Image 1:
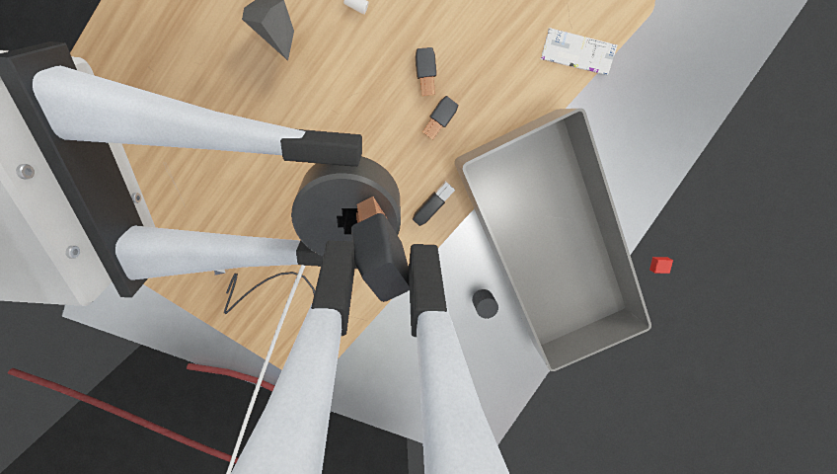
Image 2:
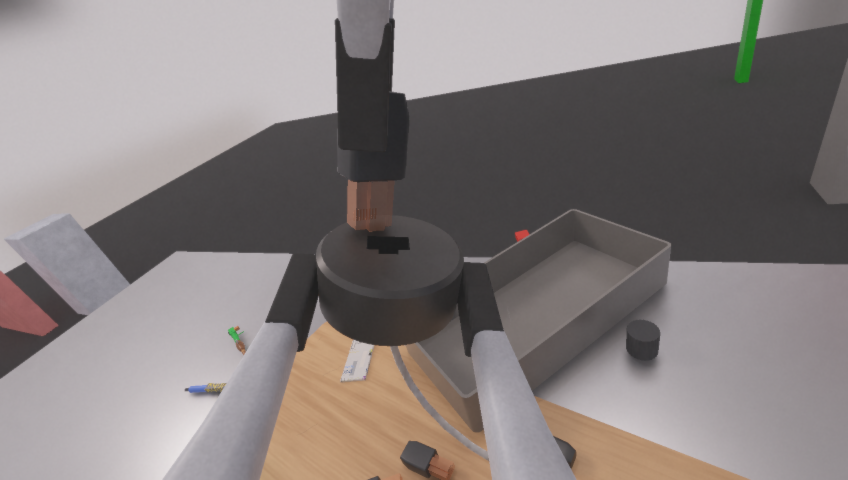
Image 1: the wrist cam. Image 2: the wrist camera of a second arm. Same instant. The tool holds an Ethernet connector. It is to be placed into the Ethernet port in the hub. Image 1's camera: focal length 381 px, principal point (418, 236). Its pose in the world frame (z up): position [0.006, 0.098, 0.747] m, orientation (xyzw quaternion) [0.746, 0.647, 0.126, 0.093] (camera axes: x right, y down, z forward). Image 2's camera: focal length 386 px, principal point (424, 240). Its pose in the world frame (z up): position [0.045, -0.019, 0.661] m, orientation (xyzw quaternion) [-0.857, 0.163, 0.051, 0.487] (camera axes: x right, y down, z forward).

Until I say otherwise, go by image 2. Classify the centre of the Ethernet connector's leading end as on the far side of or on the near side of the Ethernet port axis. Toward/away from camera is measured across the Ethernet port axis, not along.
far side
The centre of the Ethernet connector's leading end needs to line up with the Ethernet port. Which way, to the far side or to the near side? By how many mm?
near side, 7.8 mm
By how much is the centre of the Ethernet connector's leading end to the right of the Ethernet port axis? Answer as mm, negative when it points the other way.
-5.7
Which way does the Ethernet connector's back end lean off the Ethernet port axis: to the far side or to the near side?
far side
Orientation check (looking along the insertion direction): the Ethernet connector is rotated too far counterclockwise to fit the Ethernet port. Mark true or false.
True
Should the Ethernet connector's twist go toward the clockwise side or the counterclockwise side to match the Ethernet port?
clockwise
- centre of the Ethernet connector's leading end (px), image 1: (372, 211)
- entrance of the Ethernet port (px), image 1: (352, 221)
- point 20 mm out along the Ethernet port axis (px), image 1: (347, 255)
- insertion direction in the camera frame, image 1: [-0.05, -0.60, 0.80]
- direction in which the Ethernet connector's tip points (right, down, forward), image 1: [-0.20, -0.61, 0.77]
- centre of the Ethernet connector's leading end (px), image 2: (369, 225)
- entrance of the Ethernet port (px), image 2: (388, 242)
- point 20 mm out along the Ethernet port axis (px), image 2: (391, 178)
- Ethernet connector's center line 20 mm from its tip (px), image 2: (372, 158)
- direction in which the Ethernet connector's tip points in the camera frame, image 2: [-0.09, 0.92, 0.38]
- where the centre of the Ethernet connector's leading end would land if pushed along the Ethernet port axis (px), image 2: (369, 228)
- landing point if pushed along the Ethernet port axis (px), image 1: (372, 209)
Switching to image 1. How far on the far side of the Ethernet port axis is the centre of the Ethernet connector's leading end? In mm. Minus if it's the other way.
-6.8
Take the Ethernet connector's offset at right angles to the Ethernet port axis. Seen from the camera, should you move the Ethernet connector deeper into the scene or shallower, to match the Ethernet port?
Deeper
